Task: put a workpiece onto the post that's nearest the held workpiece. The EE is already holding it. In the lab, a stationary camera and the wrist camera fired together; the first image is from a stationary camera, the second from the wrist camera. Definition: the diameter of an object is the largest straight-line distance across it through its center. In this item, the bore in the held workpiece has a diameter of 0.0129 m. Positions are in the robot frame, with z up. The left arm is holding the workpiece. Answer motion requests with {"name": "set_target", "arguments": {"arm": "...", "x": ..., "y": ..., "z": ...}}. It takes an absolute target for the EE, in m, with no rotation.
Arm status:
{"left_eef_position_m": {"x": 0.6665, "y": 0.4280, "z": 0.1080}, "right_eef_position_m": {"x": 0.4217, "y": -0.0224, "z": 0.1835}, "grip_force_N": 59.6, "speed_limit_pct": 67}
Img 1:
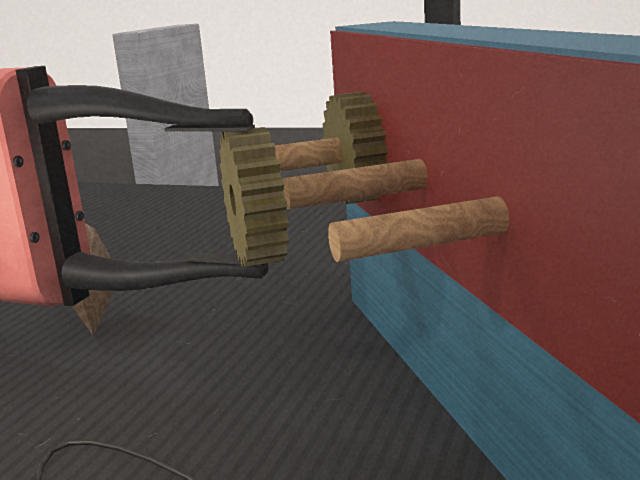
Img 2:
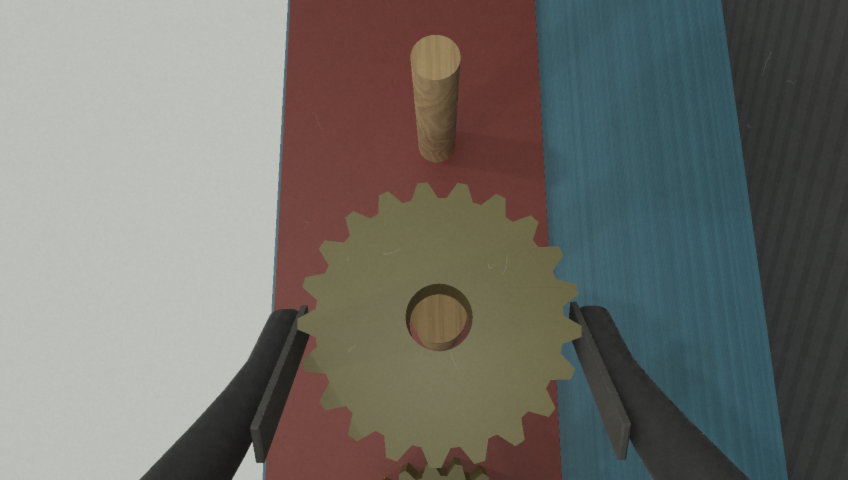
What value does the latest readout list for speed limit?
67%
